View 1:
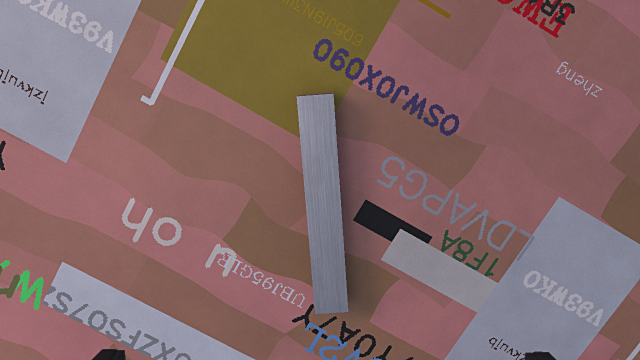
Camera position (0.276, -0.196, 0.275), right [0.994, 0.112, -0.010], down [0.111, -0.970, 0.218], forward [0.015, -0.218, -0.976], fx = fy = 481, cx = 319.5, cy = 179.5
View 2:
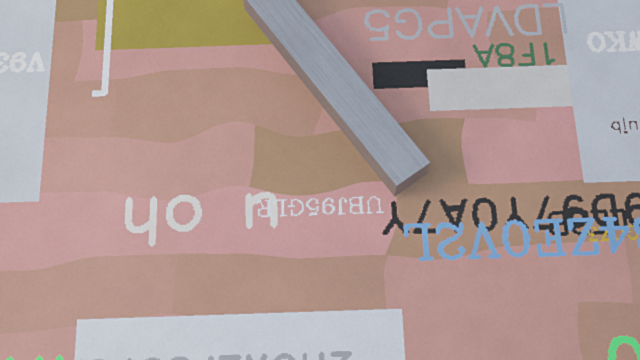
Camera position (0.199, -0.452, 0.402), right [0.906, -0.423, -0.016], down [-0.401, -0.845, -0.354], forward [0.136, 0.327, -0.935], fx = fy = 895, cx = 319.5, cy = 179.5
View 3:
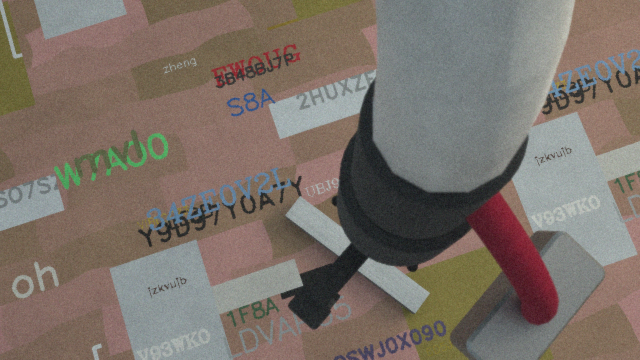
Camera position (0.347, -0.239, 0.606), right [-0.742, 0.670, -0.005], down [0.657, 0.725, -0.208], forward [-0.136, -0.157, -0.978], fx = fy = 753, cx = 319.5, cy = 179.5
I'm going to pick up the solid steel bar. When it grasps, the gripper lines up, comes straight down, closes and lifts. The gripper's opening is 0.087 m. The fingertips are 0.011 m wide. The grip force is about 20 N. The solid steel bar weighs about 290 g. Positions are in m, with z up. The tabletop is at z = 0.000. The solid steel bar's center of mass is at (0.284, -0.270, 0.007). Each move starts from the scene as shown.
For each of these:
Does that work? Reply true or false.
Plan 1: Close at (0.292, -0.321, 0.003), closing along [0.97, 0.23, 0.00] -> true
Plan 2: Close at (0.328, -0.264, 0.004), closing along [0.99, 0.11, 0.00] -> false
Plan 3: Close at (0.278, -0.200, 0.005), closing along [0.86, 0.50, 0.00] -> false
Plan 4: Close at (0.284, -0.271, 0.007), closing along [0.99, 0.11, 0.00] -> true
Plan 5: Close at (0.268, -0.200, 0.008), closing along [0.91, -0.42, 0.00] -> false
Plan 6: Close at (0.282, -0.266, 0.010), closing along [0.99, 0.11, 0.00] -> true
